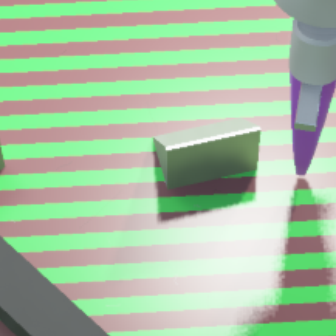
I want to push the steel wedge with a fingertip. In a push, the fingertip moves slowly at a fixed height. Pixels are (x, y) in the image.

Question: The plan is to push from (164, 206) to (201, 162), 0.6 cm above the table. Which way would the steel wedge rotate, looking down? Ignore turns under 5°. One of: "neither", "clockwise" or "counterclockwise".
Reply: clockwise
